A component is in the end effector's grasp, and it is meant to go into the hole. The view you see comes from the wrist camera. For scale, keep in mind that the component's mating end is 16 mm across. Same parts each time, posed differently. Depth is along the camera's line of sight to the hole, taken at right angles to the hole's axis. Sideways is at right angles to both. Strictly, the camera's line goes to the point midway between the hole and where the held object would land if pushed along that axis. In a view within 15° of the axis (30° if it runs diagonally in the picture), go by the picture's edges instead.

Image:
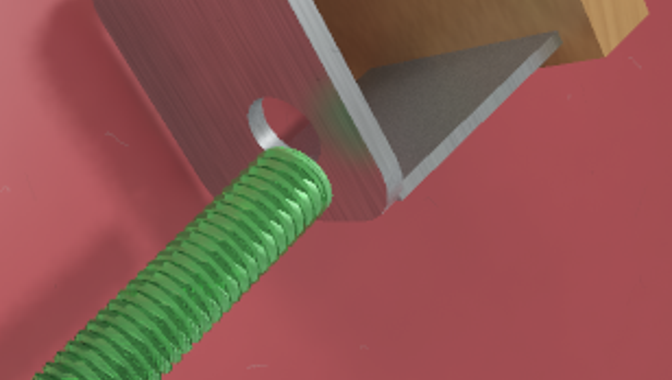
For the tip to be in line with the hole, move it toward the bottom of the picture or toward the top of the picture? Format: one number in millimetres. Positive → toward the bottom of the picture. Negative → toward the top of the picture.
-7.8
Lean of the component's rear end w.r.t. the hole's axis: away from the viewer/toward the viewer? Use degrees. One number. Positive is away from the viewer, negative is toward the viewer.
-2.7
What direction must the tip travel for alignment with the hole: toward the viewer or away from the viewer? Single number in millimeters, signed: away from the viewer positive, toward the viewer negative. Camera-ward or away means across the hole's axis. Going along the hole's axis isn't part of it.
4.5
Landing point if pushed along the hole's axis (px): [323, 152]
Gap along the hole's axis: 8.0 mm

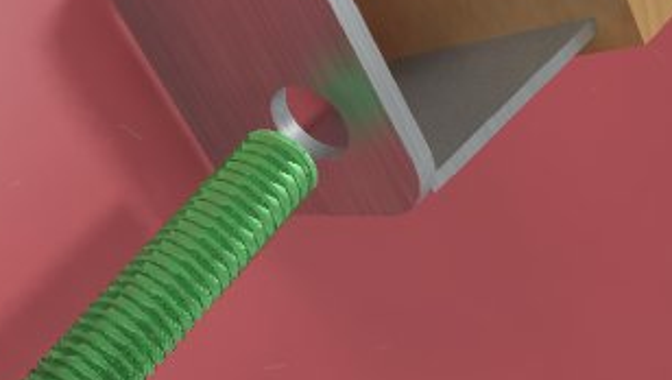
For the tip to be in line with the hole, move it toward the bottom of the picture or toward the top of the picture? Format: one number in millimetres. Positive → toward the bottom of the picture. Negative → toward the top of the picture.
-1.6
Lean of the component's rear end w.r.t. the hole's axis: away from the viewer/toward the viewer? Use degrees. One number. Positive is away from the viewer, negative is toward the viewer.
-2.3
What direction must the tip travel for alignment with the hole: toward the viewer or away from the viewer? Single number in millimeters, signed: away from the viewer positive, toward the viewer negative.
-1.2
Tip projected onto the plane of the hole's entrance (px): [311, 132]
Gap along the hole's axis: 8.7 mm

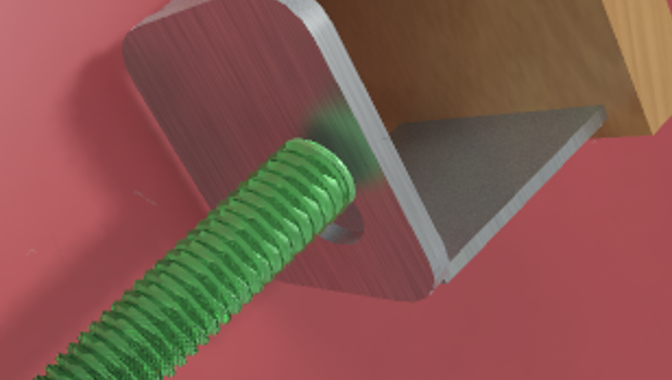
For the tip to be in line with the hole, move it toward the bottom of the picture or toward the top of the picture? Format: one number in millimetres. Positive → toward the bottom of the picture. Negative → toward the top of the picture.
5.7
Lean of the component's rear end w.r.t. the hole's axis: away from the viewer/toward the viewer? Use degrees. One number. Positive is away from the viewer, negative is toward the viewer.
2.6
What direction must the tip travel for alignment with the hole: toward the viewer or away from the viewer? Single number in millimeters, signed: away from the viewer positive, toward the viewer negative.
11.4
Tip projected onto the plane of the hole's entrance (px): [327, 163]
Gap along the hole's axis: 2.5 mm

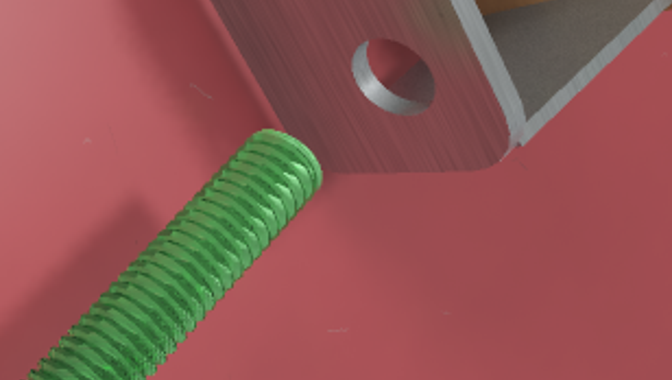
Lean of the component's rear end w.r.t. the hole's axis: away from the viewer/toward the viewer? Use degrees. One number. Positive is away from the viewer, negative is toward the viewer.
-3.2
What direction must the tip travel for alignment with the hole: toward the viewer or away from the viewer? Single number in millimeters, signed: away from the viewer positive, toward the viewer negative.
-3.0
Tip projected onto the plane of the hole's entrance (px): [377, 79]
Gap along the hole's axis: 25.4 mm

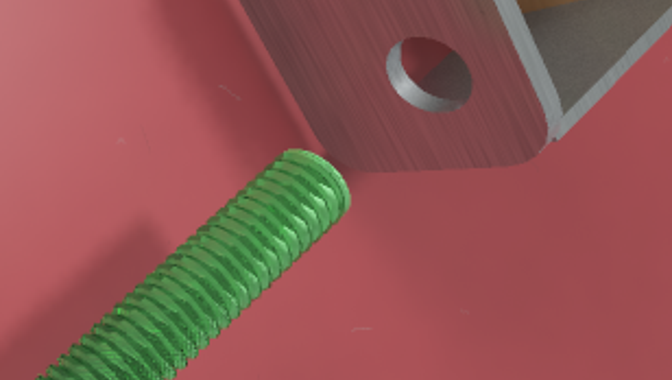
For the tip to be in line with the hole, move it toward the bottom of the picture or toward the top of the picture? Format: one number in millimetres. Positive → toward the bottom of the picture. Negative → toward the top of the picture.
0.0
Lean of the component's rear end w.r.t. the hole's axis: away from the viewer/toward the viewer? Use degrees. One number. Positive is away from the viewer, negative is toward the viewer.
0.0
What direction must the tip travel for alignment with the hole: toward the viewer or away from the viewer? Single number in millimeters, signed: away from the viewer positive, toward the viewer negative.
0.0
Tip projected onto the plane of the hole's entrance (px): [427, 75]
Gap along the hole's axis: 32.7 mm

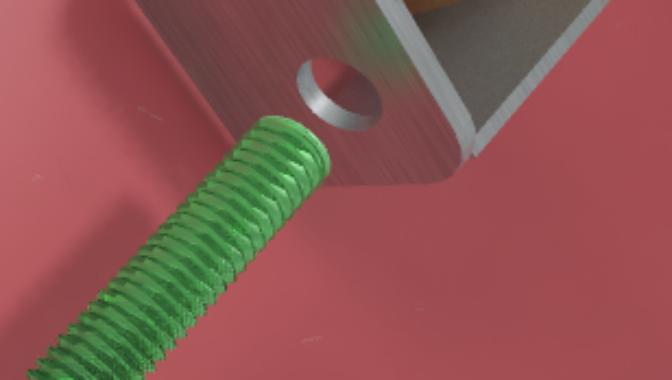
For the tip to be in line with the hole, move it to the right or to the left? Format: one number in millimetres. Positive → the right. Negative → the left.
-0.3
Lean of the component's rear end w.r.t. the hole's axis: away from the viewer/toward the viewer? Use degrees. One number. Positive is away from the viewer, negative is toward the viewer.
0.1
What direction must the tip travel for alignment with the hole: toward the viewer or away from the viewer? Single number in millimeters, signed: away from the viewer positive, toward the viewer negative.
-0.2
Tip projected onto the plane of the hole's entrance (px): [339, 97]
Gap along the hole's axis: 13.5 mm

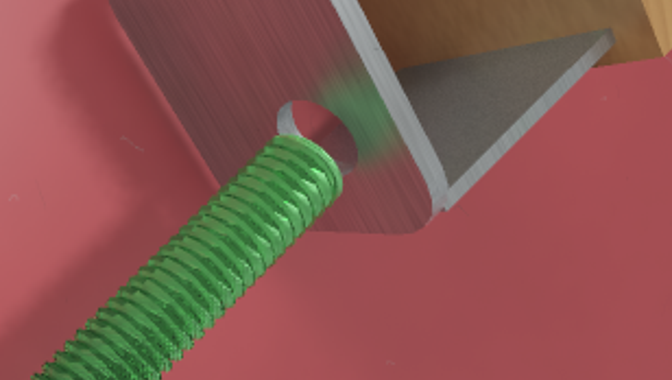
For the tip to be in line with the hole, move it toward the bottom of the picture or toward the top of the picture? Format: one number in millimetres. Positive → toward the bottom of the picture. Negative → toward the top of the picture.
-2.4
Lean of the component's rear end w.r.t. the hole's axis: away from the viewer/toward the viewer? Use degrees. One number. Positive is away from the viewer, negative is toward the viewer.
1.4
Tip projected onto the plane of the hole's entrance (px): [324, 149]
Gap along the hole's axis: 5.1 mm
